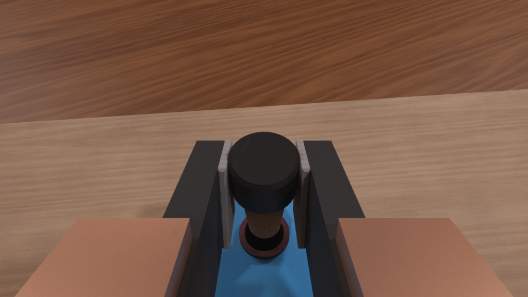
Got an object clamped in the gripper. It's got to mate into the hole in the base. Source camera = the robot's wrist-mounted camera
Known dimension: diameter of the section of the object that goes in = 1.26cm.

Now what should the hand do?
It's lined up and straight, so push it straight in.
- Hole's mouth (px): (264, 231)
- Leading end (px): (264, 223)
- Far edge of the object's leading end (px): (264, 209)
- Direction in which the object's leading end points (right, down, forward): [0.01, 0.61, 0.79]
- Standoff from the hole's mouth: 7 mm
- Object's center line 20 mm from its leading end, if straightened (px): (264, 191)
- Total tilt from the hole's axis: 0°
